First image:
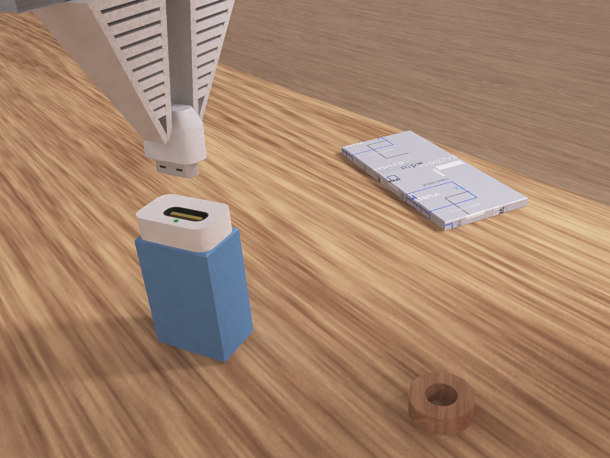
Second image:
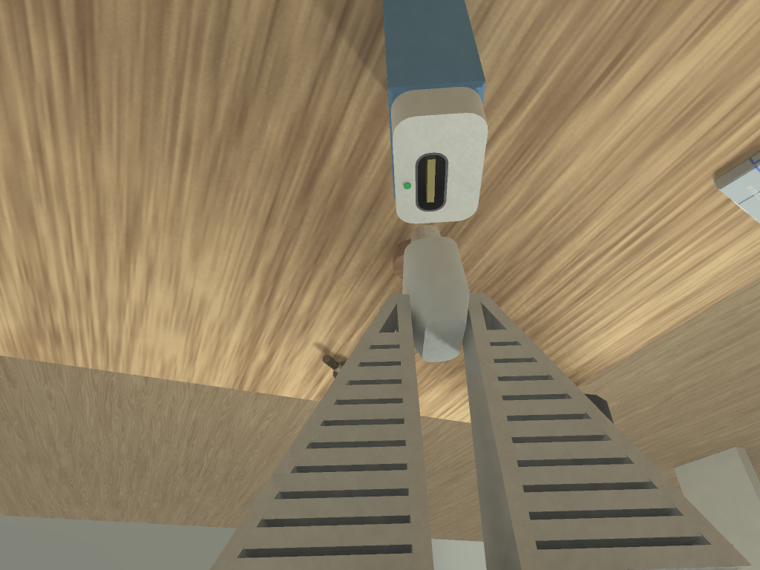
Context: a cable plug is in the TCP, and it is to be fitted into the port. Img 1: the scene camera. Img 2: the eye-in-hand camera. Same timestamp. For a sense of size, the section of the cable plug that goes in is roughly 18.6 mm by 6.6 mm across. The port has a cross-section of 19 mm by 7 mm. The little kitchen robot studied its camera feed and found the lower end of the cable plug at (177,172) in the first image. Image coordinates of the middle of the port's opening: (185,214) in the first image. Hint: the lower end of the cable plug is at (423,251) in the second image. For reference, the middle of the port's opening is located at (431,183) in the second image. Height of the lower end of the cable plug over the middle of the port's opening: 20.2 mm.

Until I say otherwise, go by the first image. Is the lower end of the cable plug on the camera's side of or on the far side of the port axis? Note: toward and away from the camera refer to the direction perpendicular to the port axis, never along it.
Camera's side

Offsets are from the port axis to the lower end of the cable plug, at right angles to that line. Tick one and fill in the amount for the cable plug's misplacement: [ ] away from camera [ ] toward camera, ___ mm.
Toward camera, 5 mm

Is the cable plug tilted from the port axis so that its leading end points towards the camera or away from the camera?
Towards

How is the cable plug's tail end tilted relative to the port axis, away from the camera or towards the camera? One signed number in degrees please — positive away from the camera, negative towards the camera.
3.9

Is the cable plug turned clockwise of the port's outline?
Yes.

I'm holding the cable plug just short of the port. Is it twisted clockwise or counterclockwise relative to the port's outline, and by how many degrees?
Clockwise, 3.0 degrees.

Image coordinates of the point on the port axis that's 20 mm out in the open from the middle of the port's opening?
(177,168)

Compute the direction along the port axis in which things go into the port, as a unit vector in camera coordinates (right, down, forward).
[0.07, 0.87, 0.49]

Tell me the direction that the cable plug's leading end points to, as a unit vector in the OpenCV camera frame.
[0.04, 0.90, 0.42]

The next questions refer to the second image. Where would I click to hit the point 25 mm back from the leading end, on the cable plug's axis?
(442,339)

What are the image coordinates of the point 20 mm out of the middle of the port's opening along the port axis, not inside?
(438,241)

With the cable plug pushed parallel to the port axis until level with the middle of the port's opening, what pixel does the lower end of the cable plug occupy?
(417,193)

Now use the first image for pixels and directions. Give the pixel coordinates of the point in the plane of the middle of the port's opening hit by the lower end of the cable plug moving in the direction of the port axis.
(186,219)

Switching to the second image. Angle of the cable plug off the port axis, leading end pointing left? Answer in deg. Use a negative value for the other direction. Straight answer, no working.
5.0

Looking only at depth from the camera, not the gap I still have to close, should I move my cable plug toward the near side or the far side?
Toward the near side.

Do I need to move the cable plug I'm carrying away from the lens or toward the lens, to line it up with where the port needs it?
I need to move it toward the lens.
